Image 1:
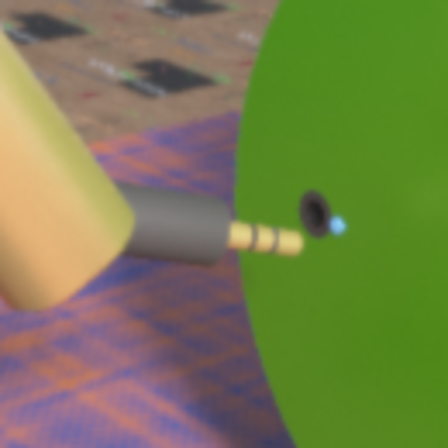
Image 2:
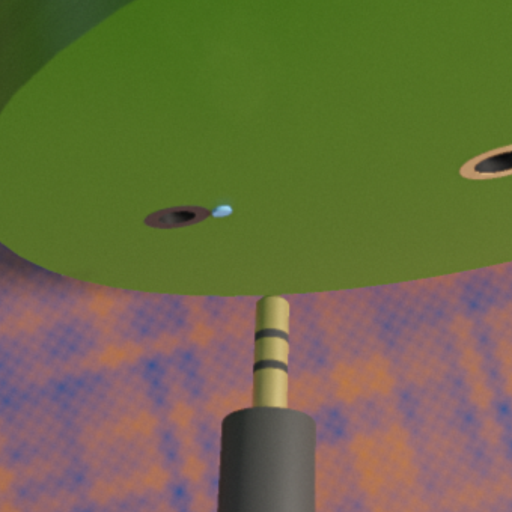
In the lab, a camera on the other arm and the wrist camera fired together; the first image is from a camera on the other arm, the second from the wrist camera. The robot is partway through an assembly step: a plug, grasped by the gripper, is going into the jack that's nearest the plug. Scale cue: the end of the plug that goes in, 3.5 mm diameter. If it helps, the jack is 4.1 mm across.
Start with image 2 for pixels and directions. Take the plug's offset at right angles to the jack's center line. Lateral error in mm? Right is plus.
9 mm
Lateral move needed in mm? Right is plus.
-9 mm
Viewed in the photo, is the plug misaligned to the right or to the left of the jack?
Right
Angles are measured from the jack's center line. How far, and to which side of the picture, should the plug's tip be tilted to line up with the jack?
11° to the left
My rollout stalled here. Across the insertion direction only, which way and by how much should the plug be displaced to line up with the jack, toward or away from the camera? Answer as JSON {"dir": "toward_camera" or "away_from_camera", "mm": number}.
{"dir": "away_from_camera", "mm": 1}
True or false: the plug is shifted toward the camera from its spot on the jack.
True
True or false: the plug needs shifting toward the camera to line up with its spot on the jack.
False
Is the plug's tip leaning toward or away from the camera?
It's leaning away from the camera.
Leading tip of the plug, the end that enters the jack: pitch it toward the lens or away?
Toward the lens
